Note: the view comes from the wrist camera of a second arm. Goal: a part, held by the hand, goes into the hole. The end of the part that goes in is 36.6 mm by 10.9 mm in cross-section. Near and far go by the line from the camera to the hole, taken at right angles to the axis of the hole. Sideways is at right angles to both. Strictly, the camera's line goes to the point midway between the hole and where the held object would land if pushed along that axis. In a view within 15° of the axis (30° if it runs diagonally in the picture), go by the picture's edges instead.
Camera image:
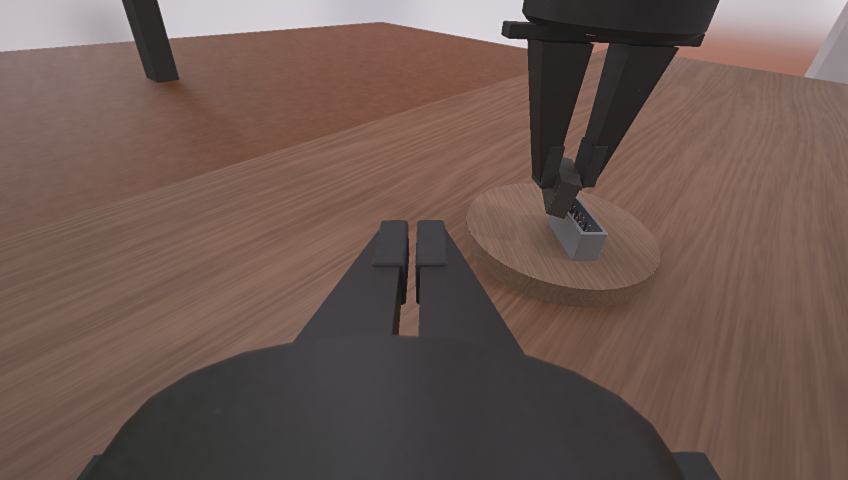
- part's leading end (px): (551, 201)
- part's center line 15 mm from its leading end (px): (562, 178)
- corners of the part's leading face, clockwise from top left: (540, 185), (557, 190), (564, 219), (545, 213)
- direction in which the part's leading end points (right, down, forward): [-0.24, 0.80, 0.56]
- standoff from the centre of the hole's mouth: 1.9 mm
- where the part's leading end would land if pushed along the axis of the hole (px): (551, 203)
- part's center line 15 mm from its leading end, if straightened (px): (558, 178)
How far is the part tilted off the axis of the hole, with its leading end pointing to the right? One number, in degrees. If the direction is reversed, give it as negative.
-9.5
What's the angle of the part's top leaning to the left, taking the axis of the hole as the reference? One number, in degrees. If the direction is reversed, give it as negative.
-9.5
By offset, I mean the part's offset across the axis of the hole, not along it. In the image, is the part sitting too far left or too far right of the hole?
Left
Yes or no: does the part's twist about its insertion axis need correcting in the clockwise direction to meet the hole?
No
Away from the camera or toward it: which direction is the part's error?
Away from the camera.
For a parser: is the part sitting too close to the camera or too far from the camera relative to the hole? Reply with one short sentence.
It is too far from the camera.
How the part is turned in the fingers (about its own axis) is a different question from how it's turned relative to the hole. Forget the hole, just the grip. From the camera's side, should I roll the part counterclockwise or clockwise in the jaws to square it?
counterclockwise
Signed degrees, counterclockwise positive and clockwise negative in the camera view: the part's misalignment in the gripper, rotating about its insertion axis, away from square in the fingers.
-19.2°
